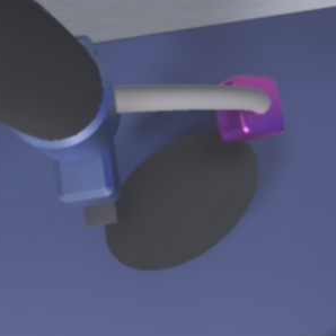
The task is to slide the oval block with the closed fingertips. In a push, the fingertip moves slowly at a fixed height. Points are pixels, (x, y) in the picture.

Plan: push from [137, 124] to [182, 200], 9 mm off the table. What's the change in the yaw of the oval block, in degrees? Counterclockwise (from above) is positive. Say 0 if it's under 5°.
0
